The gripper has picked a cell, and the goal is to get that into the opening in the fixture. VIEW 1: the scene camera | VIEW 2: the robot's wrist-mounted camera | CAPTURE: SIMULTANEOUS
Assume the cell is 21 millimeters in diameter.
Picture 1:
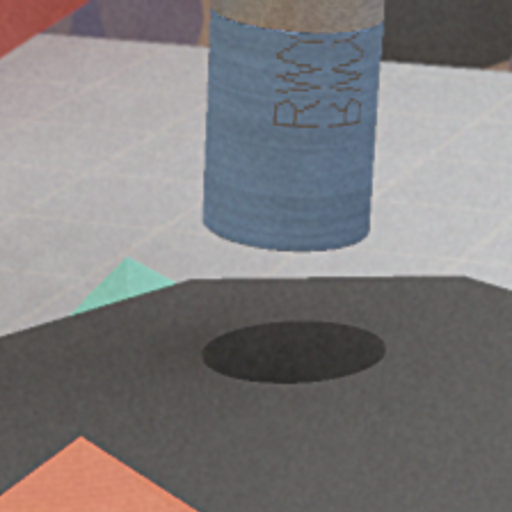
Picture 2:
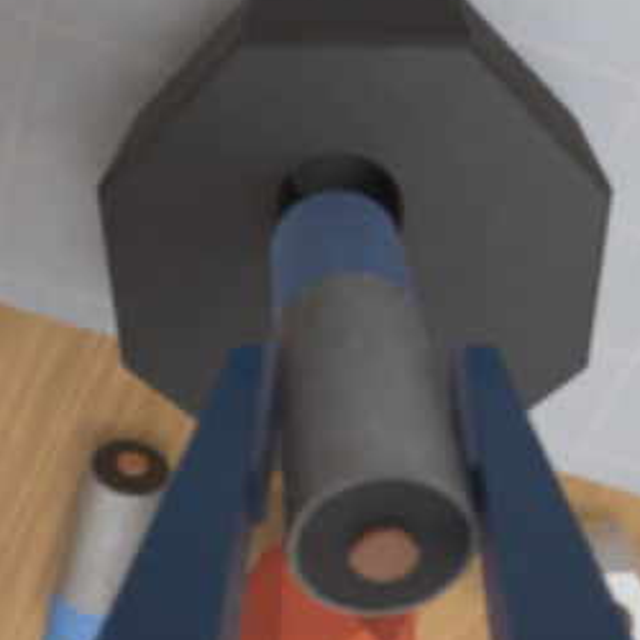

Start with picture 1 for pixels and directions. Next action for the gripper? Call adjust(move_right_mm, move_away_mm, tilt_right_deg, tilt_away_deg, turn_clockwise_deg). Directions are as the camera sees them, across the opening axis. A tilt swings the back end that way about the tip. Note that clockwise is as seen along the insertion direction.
adjust(0.2, -1.2, -6, 0, 0)
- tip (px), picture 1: (286, 227)
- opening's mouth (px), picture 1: (294, 351)
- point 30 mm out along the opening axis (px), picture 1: (282, 121)
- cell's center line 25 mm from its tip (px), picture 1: (296, 30)
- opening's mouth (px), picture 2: (339, 213)
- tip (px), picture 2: (335, 248)
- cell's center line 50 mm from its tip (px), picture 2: (365, 434)
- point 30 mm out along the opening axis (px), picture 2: (334, 297)
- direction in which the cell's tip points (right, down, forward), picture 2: [-0.10, -0.52, 0.85]
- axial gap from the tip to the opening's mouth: 16.0 mm
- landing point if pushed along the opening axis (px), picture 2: (337, 207)
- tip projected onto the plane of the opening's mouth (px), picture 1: (292, 348)
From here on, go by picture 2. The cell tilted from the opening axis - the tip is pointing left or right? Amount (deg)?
left, 6°
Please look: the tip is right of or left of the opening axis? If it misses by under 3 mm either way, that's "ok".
ok
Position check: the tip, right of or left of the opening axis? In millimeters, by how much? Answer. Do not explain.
left, 0.4 mm
